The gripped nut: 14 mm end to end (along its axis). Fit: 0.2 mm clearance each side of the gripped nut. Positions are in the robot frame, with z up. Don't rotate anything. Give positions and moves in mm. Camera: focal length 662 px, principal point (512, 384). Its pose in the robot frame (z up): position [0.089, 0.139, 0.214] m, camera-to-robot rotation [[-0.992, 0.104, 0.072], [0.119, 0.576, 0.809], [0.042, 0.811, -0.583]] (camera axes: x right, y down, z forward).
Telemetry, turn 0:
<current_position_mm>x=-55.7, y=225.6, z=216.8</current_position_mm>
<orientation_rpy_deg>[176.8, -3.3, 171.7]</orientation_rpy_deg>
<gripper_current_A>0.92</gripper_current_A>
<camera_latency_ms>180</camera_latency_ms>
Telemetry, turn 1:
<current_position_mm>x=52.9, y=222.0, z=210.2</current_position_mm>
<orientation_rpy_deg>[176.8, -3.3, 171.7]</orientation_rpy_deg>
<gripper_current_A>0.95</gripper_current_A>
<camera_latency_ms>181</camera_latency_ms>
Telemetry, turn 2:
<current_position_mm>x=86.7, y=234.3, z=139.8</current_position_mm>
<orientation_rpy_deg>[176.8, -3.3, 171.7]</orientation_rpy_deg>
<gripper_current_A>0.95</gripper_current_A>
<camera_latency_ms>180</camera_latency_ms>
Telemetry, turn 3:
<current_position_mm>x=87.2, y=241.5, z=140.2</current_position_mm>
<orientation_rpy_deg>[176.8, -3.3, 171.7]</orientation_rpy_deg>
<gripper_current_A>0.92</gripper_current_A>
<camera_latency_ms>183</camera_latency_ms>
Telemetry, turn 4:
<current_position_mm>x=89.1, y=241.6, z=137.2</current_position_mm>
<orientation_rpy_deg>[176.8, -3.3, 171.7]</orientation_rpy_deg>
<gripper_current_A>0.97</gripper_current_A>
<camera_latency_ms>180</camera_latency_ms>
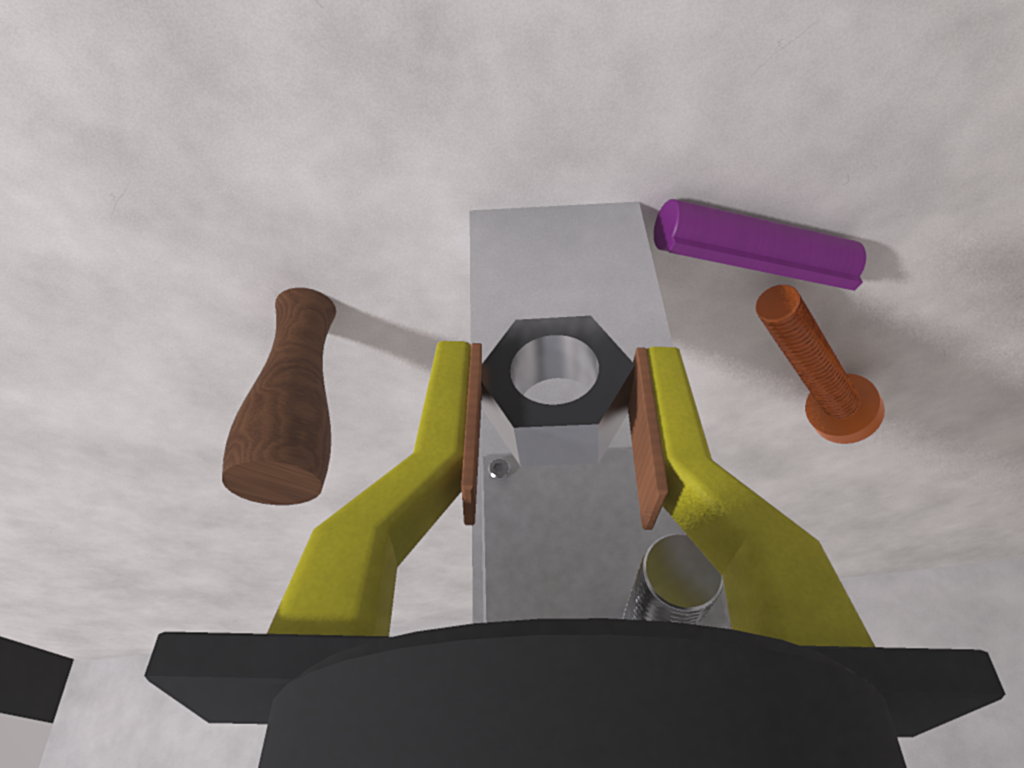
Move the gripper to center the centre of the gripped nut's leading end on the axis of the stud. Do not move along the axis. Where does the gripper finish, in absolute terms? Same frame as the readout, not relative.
x=66.7, y=243.6, z=166.1
